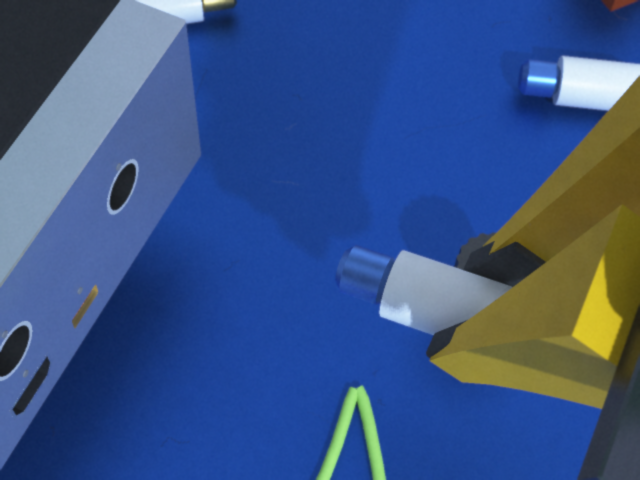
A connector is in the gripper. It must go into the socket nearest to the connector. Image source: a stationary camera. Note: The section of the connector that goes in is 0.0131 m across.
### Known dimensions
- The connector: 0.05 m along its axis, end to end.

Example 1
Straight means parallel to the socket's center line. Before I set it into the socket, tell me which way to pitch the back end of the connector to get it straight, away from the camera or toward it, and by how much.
Away from the camera by 3.4°
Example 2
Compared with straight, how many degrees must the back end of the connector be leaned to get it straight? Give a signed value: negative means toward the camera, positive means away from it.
+3.4°
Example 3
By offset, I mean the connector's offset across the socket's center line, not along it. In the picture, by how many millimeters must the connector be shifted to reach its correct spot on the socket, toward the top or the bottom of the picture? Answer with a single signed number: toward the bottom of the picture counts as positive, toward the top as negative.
+3 mm
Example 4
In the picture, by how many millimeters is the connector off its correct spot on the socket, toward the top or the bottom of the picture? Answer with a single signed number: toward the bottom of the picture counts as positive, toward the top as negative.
-3 mm
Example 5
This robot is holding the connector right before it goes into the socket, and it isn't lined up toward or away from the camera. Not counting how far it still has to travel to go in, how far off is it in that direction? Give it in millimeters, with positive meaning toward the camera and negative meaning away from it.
-3 mm
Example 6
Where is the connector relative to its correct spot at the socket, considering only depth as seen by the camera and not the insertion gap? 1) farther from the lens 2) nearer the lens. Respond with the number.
1
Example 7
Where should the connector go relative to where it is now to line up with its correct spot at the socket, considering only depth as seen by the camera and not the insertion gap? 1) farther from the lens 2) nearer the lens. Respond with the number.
2
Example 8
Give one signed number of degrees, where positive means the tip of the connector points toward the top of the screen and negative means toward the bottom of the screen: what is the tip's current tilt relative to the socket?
-3.8
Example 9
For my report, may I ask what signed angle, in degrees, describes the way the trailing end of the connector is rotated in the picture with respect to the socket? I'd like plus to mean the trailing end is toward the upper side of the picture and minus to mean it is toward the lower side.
+3.8°
